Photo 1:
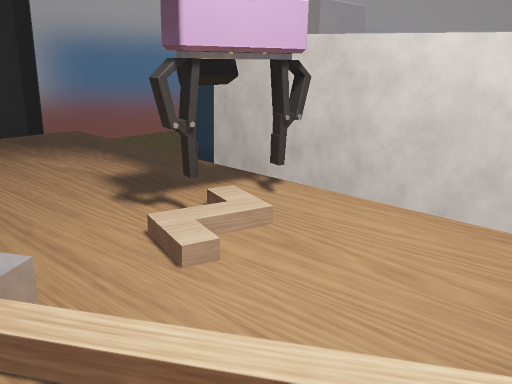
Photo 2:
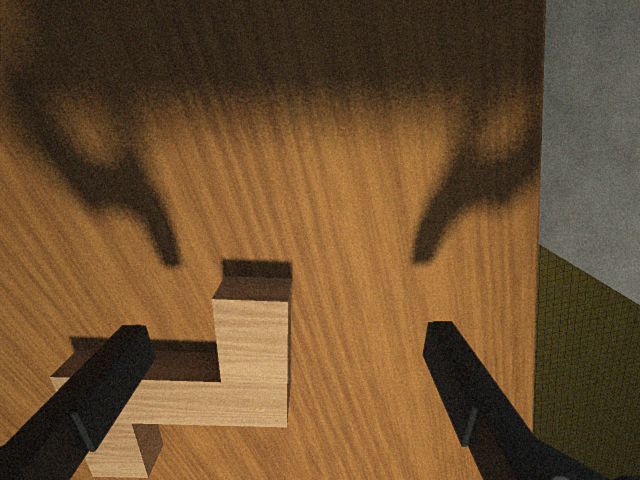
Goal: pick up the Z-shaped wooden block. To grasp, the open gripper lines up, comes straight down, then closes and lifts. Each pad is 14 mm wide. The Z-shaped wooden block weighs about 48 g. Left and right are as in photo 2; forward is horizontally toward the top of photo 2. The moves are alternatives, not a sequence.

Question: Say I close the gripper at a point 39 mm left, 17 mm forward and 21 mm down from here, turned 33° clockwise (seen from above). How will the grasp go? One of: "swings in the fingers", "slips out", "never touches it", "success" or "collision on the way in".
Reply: collision on the way in

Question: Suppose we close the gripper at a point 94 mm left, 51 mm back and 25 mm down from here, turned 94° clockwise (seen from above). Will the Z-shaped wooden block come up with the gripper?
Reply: No

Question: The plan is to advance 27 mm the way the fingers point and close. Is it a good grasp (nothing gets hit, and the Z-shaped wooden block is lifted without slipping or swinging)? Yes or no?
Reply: Yes

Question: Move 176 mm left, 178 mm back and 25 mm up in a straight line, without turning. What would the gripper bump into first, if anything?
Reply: Nothing

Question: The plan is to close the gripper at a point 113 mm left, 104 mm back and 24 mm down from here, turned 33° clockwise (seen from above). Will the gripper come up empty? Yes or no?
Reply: Yes

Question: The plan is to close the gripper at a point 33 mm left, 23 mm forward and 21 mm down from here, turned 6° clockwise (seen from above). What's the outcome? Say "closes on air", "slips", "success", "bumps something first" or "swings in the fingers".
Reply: closes on air

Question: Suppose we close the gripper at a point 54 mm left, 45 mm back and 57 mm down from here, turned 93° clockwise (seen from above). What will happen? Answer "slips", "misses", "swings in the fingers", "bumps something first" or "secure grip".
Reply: bumps something first
